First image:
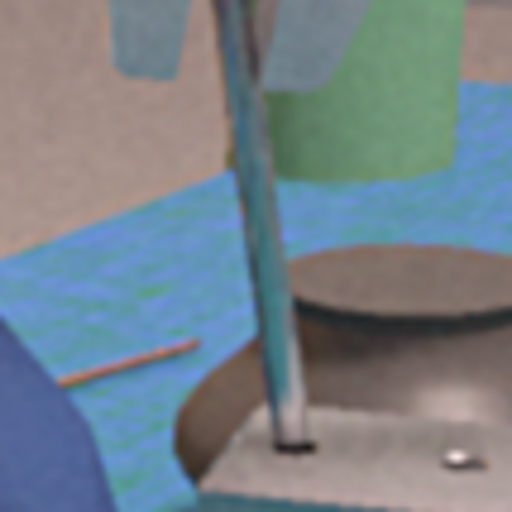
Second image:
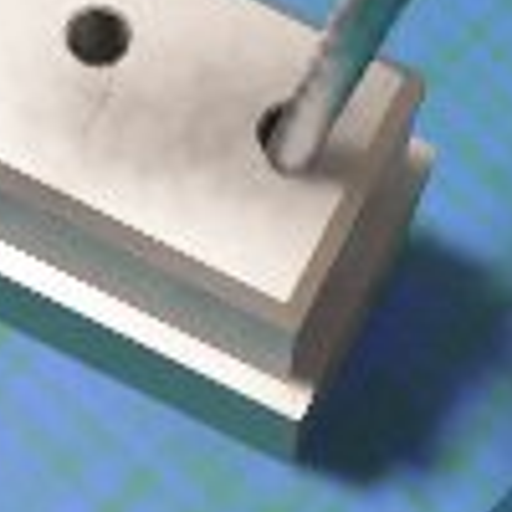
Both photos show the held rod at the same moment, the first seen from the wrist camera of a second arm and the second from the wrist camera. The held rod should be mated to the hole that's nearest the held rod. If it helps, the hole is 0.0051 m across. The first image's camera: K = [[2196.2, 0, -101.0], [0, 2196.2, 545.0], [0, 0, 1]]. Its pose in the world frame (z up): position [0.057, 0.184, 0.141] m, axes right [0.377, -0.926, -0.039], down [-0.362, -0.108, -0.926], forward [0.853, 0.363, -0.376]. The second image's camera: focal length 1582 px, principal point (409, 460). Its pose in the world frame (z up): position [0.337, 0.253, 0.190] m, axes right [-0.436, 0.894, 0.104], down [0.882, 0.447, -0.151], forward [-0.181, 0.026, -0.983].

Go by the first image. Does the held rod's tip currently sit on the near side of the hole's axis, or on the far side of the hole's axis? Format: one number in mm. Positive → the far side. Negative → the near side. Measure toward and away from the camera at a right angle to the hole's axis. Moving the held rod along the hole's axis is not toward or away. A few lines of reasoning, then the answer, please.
The first image: leading end at (291, 436), hole at (295, 446)
The second image: leading end at (289, 153), hole at (289, 132)
Let g be the gap along the axis, d the offset away from the first image's camera, and s the offset to the right in the first image
s ≈ -0.5 mm
In the first image it looks 1.2 mm out along the axis: 0.94 g + 0.34 d = 1.2
In the second image it looks -1.8 mm out along the axis: 0.35 g - 0.92 d + 0.16 s = -1.8
Solving: g = 0.5 mm, d = 2.1 mm
=> 2.1
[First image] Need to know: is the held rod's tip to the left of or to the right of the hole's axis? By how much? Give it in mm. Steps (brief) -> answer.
Leading end at (291, 436), hole at (295, 446)
Gap along the axis ≈ 0.5 mm
Pushed straight in, it lands at (291, 440)
Its miss has a component of 4.1 px left
Scale that way ≈ 8.93 px/mm
Offset = 4.1 / 8.93 = 0.5 mm
=> 0.5 mm left
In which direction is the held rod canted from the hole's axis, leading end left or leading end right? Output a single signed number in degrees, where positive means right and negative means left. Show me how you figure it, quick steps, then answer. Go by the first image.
Leading end at (291, 436)
30 mm back along its center line: (255, 184)
If it were straight, that would be at (299, 176)
The difference has a component of 43.1 px left
At about 9.32 px/mm, that's 43.1 / 9.32 = 4.6 mm
Its tail end leans asin(4.6 / 30) = 9° that way, so its leading end points right
=> 9
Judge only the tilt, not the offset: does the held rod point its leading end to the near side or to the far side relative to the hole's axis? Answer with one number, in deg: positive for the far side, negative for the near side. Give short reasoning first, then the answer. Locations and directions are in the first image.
If it were straight, the held rod would be seen about 71° from end-on
It's seen about 67° from end-on
Its tail end leans 71 - 67 = 4° to the near side, so its leading end points to the far side
=> 4
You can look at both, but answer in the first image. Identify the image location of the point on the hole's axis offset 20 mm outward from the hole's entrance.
(300, 275)
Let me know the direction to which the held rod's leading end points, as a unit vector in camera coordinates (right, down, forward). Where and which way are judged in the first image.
[0.20, 0.89, 0.40]
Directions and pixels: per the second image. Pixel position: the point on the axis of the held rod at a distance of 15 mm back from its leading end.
(325, 86)
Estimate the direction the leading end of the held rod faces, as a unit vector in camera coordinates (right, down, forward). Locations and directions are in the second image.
[-0.27, 0.17, 0.95]
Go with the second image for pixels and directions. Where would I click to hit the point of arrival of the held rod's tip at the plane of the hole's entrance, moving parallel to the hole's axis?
(288, 155)
